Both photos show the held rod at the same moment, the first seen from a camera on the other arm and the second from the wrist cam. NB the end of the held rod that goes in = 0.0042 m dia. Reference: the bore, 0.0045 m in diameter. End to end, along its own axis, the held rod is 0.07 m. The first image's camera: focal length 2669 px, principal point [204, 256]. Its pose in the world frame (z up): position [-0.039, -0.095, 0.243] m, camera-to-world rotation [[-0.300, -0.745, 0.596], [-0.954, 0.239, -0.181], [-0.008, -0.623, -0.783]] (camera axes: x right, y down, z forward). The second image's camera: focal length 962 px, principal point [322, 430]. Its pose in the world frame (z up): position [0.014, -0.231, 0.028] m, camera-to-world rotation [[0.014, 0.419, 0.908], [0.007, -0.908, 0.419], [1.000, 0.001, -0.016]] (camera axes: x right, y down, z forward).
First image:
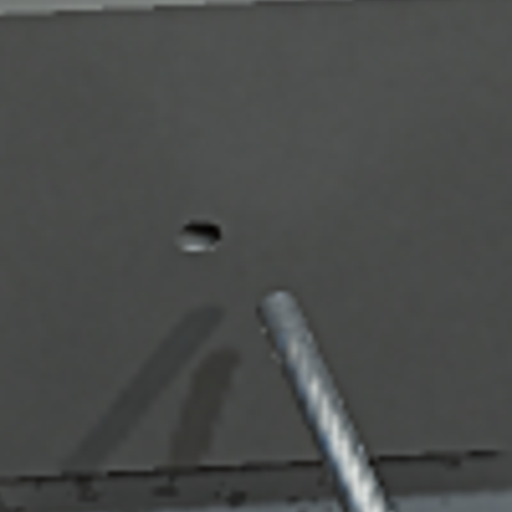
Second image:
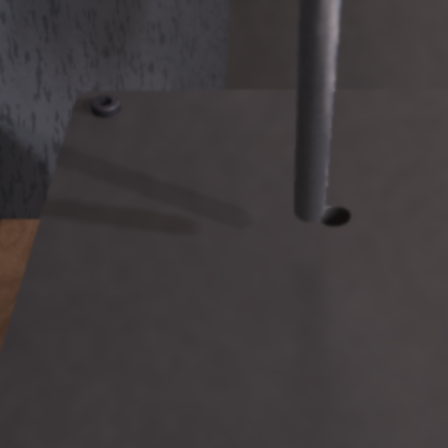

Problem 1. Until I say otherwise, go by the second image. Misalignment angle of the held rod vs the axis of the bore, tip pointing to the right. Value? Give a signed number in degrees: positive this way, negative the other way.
-3
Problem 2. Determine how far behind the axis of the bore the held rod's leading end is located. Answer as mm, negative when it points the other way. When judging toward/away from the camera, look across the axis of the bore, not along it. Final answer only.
-7
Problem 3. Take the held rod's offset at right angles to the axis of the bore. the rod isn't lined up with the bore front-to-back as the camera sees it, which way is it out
forward, toward the camera
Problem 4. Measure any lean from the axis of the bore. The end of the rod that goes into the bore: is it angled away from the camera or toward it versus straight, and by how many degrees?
Away from the camera, 14°
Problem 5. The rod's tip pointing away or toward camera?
away
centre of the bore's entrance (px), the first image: [199, 236]
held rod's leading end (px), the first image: [275, 306]
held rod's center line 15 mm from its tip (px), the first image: [324, 415]
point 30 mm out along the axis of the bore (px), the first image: [218, 478]
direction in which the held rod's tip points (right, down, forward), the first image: [-0.30, -0.71, 0.64]
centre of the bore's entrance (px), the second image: [334, 215]
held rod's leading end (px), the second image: [309, 209]
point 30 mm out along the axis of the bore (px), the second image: [333, 15]
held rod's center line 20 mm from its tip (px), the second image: [314, 100]
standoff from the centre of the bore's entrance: 7 mm
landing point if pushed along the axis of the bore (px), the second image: [310, 250]
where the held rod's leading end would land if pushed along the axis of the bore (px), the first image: [270, 253]
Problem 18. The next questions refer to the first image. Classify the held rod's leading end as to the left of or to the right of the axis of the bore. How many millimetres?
right, 7 mm
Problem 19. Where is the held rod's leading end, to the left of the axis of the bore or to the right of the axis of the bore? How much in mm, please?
right, 7 mm
